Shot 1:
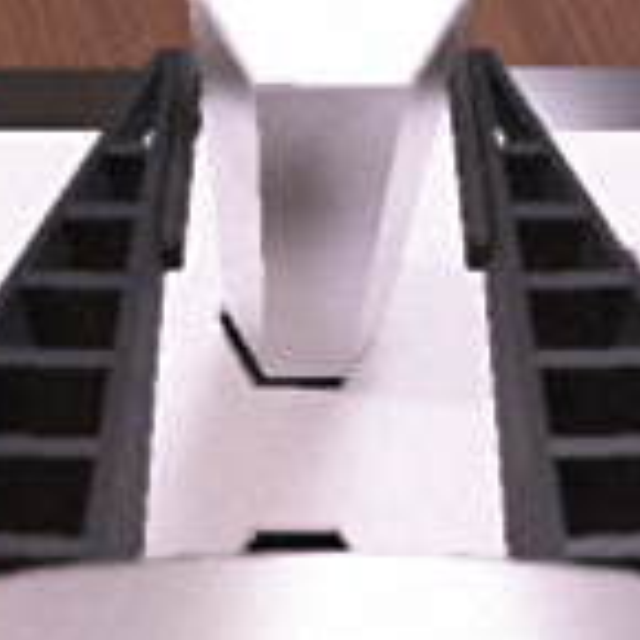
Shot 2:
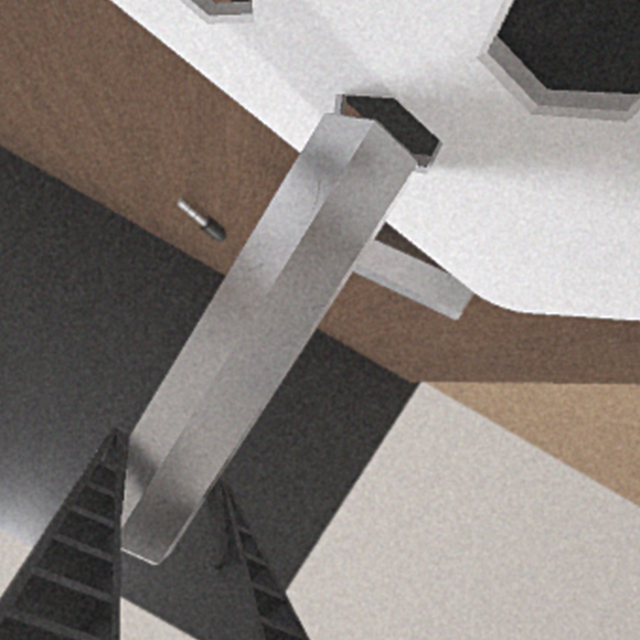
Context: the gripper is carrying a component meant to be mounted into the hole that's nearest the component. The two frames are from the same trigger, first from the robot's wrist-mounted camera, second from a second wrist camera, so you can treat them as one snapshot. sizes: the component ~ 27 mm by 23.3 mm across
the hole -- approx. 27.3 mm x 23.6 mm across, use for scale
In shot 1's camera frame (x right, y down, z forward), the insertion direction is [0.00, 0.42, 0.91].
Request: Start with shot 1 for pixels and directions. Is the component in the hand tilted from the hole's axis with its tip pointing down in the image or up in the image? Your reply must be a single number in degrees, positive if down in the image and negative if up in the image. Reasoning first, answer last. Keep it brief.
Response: Tip at (307, 311)
50 mm back along its center line: (315, 205)
If it were straight, that would be at (302, 212)
The difference has a component of 7.2 px up in the image
At about 7.1 px/mm, that's 7.2 / 7.1 = 1.0 mm
Its tail end leans asin(1.0 / 50) = 1° that way, so its tip points down in the image
Final answer: 1
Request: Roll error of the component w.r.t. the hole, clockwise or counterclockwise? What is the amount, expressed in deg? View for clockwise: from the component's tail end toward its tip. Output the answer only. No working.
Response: 0°
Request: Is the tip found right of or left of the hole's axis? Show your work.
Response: Tip at (307, 311), hole at (298, 317)
Gap along the axis ≈ 4.2 mm
Pushed straight in, it lands at (307, 317)
Its miss has a component of 9.1 px right
Scale that way ≈ 5.91 px/mm
Offset = 9.1 / 5.91 = 1.5 mm
Final answer: Right
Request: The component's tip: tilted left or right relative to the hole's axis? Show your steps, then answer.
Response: Tip at (307, 311)
50 mm back along its center line: (315, 205)
If it were straight, that would be at (302, 212)
The difference has a component of 12.2 px right
At about 7.6 px/mm, that's 12.2 / 7.6 = 1.6 mm
Its tail end leans asin(1.6 / 50) = 2° that way, so its tip points left
Final answer: Left
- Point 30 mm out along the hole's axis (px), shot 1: (295, 265)
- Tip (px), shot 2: (368, 149)
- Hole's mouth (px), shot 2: (383, 135)
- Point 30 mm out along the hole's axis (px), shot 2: (313, 256)
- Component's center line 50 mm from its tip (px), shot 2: (249, 340)
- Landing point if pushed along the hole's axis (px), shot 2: (379, 131)
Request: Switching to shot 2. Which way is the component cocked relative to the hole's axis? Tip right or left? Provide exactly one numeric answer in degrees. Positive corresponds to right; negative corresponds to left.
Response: 2
